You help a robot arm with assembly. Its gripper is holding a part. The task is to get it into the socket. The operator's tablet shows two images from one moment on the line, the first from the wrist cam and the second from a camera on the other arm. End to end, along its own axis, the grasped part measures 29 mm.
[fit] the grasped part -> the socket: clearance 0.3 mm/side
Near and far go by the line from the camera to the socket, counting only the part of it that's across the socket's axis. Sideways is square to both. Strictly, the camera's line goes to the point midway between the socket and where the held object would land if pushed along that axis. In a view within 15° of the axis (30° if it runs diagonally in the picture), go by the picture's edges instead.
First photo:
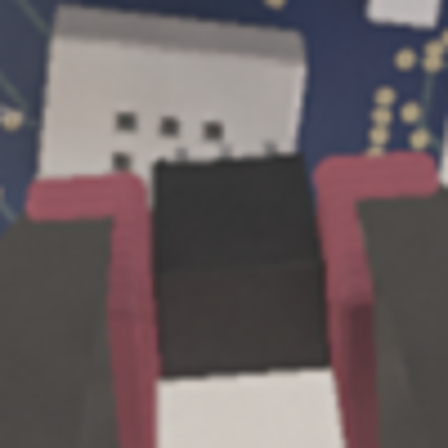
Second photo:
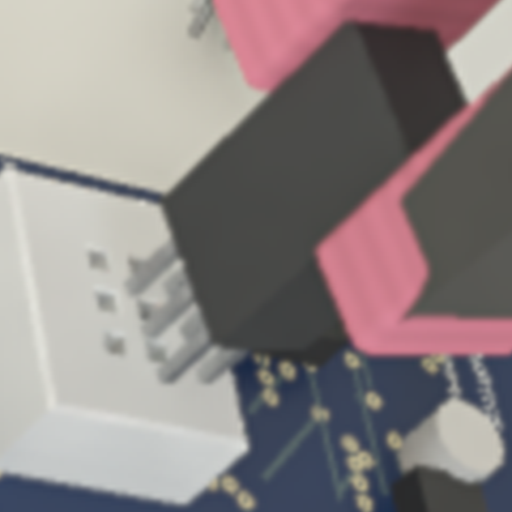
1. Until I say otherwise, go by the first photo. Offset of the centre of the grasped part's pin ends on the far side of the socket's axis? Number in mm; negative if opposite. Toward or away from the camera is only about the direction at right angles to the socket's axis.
0.8
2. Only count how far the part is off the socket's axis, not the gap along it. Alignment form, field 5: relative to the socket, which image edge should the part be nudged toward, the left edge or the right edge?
Left edge
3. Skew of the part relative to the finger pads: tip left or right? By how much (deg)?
Left, 0.8°
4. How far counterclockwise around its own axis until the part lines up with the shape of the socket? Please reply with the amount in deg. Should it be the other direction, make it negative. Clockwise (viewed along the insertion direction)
-11.0
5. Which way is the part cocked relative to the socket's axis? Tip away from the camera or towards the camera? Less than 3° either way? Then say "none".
none
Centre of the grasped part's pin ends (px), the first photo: (226, 172)
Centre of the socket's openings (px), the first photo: (167, 147)
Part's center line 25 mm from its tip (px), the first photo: (239, 299)
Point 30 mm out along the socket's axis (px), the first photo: (166, 303)
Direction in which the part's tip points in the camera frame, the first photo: [-0.01, -0.37, 0.93]
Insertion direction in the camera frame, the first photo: [0.00, -0.38, 0.92]
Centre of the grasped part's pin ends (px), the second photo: (167, 333)
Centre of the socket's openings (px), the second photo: (128, 304)
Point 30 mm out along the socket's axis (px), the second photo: (380, 57)
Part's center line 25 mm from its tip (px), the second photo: (386, 131)
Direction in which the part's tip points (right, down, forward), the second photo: [-0.56, 0.56, 0.61]
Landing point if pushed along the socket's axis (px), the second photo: (138, 361)
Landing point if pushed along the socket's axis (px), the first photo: (225, 155)
